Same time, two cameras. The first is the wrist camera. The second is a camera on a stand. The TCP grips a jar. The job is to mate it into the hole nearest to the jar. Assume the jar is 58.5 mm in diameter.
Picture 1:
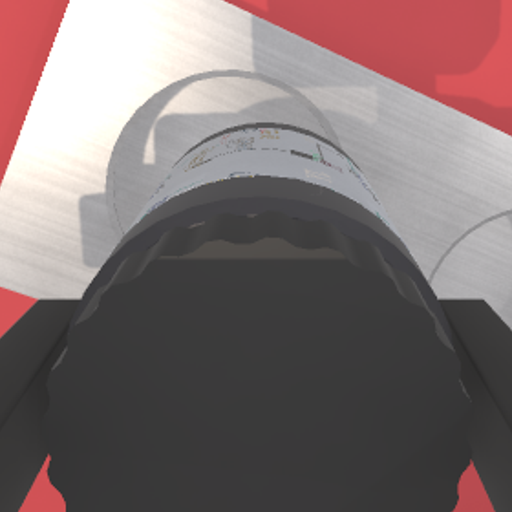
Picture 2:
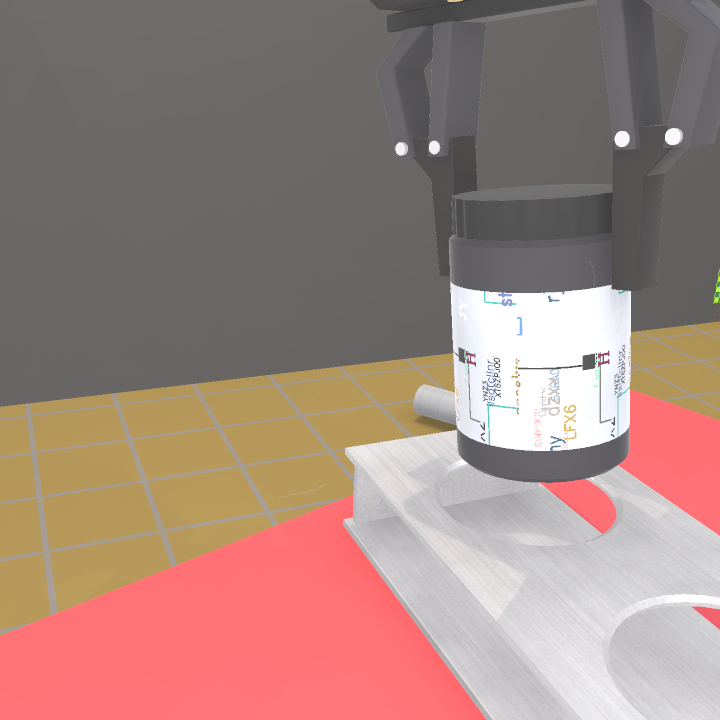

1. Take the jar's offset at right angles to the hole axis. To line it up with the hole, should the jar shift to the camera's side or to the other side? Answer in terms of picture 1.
the camera's side
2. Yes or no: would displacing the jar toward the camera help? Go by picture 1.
Yes
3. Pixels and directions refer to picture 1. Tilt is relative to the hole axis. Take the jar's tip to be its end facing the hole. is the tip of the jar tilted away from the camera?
yes
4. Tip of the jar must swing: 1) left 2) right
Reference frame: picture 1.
1
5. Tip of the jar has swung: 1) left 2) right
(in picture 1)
2
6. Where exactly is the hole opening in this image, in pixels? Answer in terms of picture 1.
(229, 192)
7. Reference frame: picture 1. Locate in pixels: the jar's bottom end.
(265, 235)
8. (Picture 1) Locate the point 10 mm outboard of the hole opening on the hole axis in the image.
(232, 202)
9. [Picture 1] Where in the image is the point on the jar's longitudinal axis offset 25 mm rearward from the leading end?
(264, 269)
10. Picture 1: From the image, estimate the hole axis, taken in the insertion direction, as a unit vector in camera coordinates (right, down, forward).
[-0.14, -0.26, 0.96]
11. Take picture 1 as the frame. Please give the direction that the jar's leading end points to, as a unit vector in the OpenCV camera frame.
[0.00, -0.25, 0.97]
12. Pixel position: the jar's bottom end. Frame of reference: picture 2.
(541, 452)
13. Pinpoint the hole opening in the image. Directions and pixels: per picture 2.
(527, 494)
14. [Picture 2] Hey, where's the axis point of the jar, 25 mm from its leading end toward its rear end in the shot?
(540, 383)
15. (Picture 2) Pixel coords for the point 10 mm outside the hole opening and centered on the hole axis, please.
(529, 470)
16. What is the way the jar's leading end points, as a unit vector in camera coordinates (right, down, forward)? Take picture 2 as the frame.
[0.07, 0.96, 0.26]
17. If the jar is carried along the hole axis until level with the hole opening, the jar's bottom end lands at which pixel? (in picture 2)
(535, 507)
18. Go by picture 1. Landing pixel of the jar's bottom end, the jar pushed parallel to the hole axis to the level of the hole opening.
(255, 211)
